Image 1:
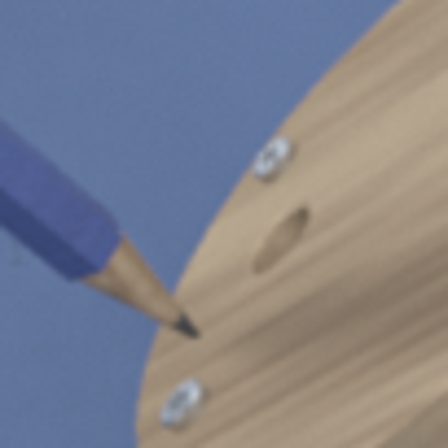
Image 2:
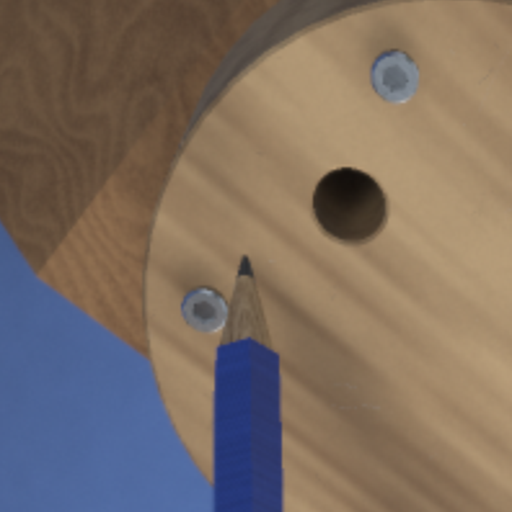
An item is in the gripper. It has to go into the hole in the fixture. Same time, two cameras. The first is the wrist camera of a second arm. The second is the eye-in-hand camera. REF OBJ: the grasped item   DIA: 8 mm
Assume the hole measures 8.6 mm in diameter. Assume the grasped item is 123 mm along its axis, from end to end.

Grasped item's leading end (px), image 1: [197, 336]
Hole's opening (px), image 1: [278, 239]
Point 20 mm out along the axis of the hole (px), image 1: [136, 123]
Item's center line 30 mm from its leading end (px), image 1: [15, 185]
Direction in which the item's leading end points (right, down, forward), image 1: [0.46, 0.59, 0.67]
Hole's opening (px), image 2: [349, 206]
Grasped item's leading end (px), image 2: [245, 258]
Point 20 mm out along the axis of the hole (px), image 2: [344, 261]
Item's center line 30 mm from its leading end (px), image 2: [247, 440]
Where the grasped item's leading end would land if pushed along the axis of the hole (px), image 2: [246, 252]
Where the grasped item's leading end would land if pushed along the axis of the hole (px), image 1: [211, 347]
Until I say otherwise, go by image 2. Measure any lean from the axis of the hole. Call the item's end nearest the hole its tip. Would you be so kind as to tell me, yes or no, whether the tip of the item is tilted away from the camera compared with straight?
No
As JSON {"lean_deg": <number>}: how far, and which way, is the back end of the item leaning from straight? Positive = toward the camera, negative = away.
{"lean_deg": -20}
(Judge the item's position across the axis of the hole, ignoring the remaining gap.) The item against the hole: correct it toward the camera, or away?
toward the camera
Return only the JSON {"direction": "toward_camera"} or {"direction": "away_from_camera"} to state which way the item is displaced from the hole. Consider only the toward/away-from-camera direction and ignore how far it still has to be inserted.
{"direction": "away_from_camera"}
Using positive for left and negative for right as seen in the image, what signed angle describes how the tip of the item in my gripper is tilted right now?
8°
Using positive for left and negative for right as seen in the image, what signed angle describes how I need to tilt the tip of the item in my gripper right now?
-8°
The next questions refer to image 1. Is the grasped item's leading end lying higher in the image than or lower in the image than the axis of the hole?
Lower
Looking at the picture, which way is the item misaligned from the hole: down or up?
Down
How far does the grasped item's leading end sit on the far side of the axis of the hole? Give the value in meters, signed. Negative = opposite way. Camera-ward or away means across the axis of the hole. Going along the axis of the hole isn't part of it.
-0.0050
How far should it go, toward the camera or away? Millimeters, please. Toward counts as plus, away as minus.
-5.0 mm
